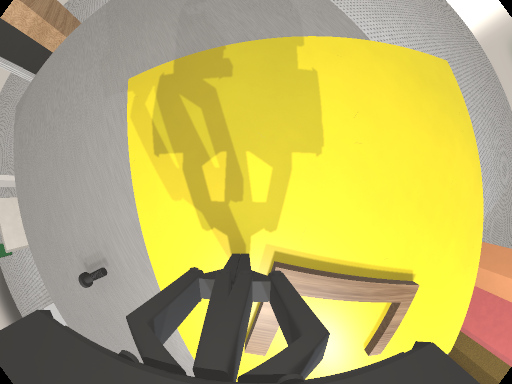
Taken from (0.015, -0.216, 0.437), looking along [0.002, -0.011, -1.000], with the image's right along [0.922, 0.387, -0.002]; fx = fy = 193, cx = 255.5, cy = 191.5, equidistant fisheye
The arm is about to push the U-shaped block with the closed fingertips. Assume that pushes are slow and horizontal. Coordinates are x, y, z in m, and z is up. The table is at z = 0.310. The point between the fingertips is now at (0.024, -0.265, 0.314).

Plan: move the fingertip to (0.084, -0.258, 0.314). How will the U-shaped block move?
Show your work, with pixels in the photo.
The push goes from (240, 261) to (322, 280).
In the photo, it goes mostly right.
The center of mass is at (347, 310).
The push's line passes above the center of mass.
Pushing right, above the center of mass, turns it clockwise.
Answer: It slides, and turns clockwise by about 5° (seen from above).
